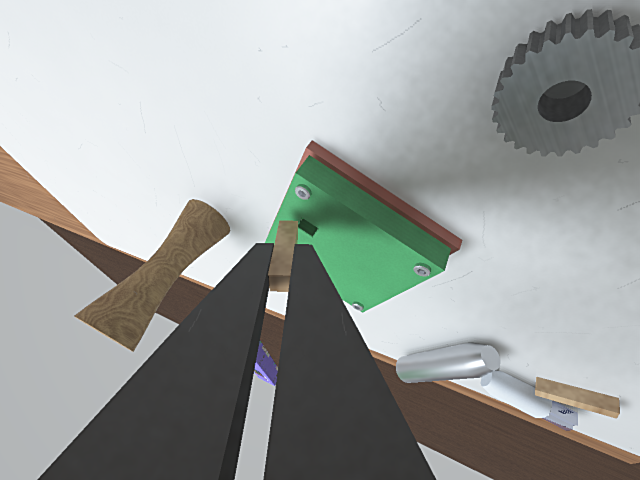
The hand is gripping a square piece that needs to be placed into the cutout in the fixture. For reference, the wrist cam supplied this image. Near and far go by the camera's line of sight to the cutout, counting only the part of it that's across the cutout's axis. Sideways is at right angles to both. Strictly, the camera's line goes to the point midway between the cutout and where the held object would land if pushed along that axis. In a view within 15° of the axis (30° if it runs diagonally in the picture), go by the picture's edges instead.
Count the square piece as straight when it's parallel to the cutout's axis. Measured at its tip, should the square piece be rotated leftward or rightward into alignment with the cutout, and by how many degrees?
Rightward, 15°
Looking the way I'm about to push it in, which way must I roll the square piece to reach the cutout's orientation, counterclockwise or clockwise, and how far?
Clockwise, 24°.
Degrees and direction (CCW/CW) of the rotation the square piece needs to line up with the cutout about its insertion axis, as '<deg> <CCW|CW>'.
24 CW
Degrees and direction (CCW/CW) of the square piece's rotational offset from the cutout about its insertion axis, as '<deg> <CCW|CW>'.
24 CCW
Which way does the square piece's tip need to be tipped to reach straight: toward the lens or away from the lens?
Toward the lens, by 27°.
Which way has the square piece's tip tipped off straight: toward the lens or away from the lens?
Away from the lens, by 27°.
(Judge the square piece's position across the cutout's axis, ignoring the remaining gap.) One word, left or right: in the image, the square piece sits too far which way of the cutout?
left
